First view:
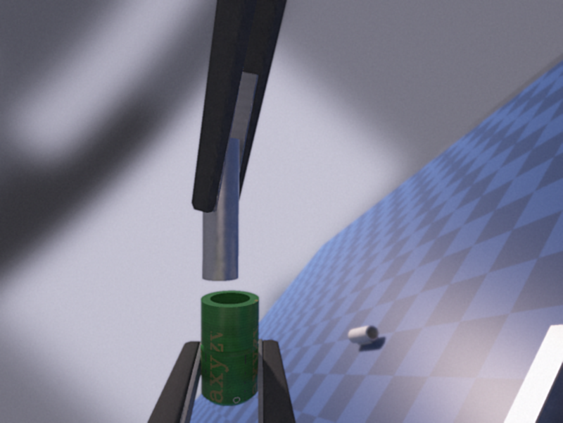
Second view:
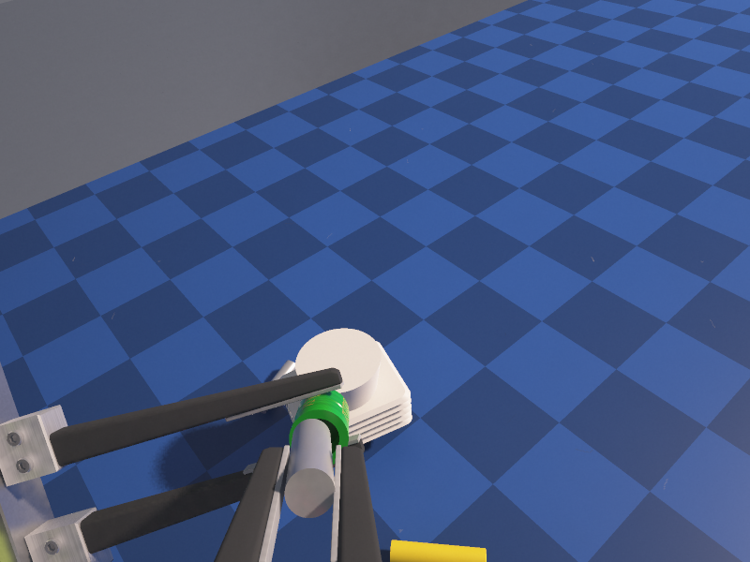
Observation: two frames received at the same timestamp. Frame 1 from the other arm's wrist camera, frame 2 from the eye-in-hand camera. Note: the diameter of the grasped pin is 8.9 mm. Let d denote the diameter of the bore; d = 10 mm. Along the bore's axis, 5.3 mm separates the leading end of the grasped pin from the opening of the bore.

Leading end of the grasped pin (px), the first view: (220, 277)
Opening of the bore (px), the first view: (230, 298)
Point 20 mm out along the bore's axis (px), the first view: (230, 218)
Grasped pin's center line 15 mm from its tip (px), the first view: (220, 216)
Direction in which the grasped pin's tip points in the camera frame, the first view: [-0.01, 1.00, 0.03]
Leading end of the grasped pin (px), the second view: (311, 437)
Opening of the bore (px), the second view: (318, 438)
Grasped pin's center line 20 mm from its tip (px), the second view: (310, 466)
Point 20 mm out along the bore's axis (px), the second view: (313, 469)
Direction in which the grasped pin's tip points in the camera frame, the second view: [-0.10, -0.03, 1.00]
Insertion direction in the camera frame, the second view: [-0.04, -0.05, 1.00]
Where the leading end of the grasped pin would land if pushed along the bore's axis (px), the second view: (313, 430)
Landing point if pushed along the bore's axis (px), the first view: (220, 298)
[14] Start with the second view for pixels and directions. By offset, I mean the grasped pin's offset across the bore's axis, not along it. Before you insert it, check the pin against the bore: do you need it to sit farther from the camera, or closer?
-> Farther
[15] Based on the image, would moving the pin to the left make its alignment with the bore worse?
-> Yes
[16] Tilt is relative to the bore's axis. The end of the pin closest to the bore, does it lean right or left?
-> It leans left.
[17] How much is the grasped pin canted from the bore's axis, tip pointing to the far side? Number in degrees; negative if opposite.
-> 2
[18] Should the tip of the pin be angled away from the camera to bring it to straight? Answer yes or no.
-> no
